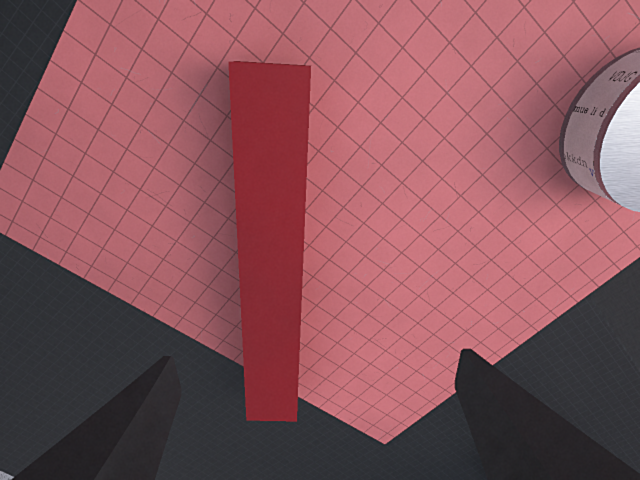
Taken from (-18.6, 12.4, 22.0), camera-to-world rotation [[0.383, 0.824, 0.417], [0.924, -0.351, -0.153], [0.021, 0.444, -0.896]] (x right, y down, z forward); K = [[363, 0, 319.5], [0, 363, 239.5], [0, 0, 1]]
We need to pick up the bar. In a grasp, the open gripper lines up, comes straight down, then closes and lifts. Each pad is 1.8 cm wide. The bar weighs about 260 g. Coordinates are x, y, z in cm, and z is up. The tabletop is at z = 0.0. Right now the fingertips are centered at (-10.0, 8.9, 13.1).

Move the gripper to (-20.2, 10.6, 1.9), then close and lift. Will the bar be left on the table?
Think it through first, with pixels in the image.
Open fingertips: (168, 42) and (361, 39)
Their height above the table: 1.9 cm
Way in: clear.
The fingers overlap it by 1.0 cm from their tips.
They only catch its edge, so the first finger pushes it aside.
Answer: Yes.
